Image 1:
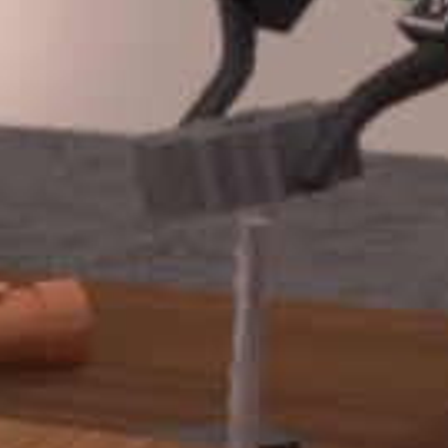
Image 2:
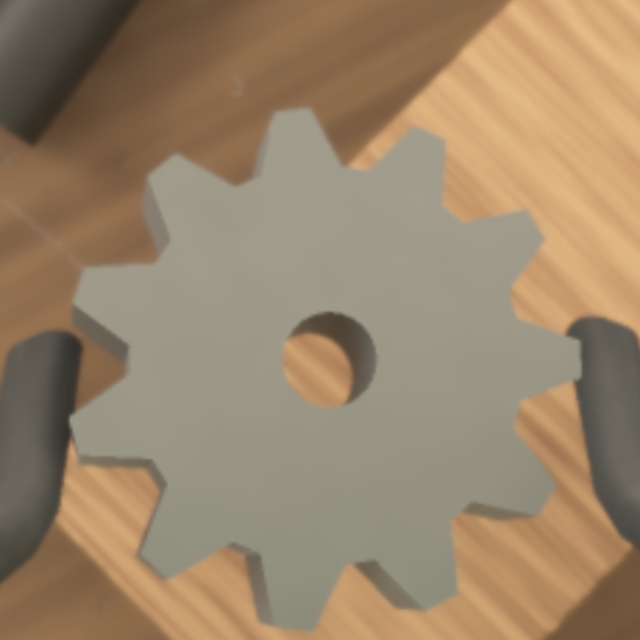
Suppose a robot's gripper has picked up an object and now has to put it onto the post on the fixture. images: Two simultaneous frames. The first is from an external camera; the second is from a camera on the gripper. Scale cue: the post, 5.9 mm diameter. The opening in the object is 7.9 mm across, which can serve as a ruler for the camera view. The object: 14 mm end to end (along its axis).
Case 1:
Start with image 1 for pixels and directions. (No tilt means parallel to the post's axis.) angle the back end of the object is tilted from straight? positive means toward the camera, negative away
-3.6°
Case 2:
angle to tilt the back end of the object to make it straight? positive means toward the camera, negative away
+3.6°
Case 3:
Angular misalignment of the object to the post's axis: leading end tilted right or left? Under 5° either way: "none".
Right
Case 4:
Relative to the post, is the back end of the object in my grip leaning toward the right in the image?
No
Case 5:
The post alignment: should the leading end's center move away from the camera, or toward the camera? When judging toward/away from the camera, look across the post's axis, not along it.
Away
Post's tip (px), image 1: (254, 220)
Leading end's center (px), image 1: (256, 193)
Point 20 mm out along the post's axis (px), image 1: (260, 121)
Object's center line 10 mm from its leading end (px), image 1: (246, 142)
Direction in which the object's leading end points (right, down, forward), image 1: [0.18, 0.98, 0.07]
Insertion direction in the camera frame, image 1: [-0.06, 0.99, 0.13]
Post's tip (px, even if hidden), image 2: (459, 448)
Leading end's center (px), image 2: (308, 377)
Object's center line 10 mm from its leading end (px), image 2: (323, 365)
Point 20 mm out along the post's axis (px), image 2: (468, 476)
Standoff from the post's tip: 8 mm
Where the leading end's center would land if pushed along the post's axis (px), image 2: (312, 370)
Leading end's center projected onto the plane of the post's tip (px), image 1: (253, 236)
